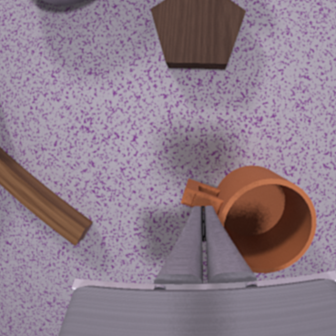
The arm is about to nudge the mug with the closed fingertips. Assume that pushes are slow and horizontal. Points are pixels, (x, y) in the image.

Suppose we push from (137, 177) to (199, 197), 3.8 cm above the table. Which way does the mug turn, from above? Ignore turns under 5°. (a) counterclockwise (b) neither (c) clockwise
b

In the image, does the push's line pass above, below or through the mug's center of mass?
Through it

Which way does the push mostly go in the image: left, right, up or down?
right
